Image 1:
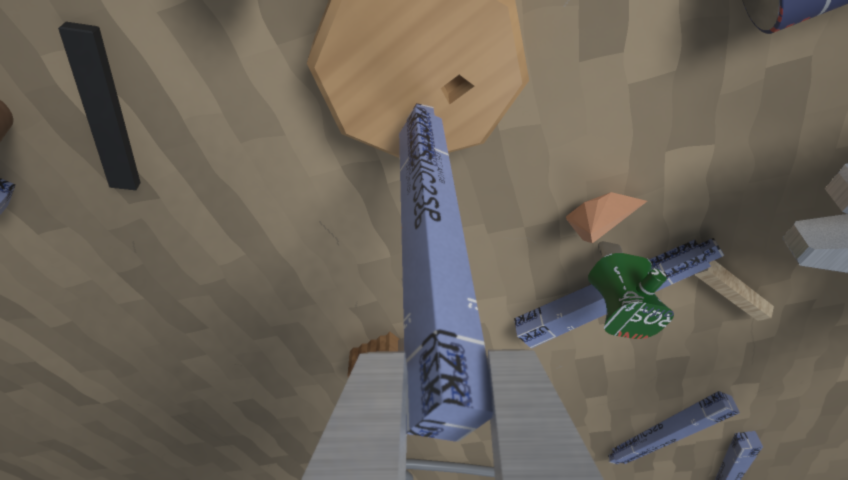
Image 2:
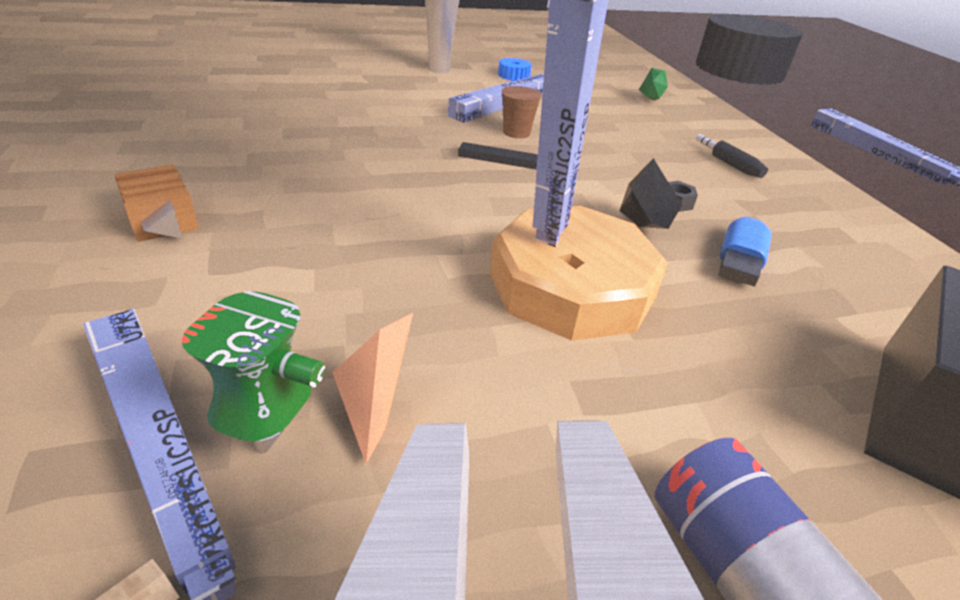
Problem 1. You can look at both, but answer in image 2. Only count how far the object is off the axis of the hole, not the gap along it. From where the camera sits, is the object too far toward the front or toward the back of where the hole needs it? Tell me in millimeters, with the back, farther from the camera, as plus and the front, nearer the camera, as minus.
+7.7 mm

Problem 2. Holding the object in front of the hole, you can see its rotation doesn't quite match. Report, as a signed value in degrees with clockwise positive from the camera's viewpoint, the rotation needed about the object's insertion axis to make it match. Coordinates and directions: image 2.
+21 degrees

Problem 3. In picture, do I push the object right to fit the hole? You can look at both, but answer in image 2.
Yes

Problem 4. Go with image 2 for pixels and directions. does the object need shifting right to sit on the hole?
yes

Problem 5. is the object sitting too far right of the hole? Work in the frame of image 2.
no

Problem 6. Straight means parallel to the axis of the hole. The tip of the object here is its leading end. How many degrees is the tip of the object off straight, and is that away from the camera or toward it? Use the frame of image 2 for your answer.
3°, away from the camera

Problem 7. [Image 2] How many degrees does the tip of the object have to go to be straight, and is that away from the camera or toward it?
3°, toward the camera

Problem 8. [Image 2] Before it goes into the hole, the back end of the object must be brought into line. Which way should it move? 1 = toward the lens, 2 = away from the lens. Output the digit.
2

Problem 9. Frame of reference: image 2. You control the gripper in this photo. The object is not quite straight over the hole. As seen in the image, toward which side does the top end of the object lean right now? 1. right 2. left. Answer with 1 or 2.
2
